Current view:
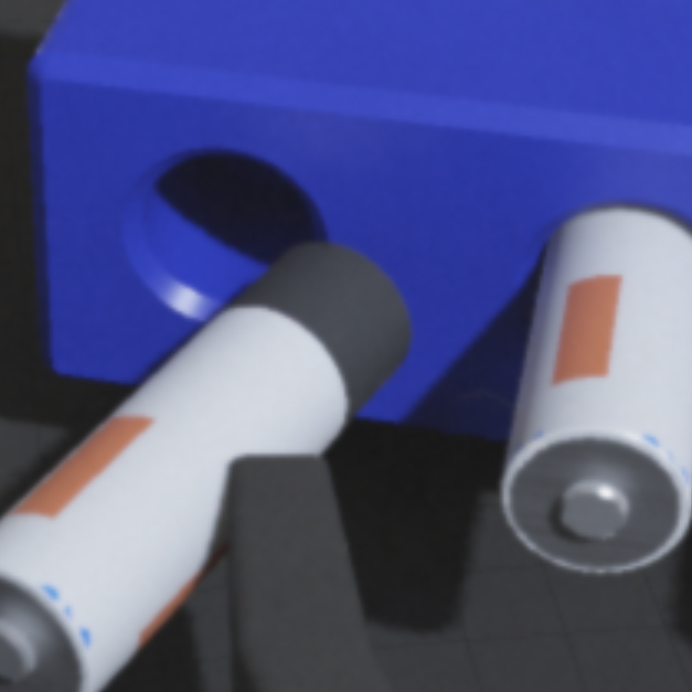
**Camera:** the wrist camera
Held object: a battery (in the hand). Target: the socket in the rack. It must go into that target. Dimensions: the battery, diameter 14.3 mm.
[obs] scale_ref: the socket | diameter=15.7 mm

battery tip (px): (341, 311)
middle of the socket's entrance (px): (224, 239)
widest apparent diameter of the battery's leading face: 162 px
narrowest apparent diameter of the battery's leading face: 118 px
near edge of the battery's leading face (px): (362, 250)
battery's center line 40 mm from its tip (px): (86, 567)
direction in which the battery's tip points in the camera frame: [0.54, -0.53, 0.65]
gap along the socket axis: 2.3 mm
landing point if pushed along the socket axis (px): (345, 296)
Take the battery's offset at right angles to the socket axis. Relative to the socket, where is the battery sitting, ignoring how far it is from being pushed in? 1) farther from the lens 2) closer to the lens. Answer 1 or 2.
1
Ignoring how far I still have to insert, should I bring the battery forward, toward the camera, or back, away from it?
I should bring it forward.
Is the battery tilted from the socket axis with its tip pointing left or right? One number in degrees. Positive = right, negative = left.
19
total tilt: 19 degrees
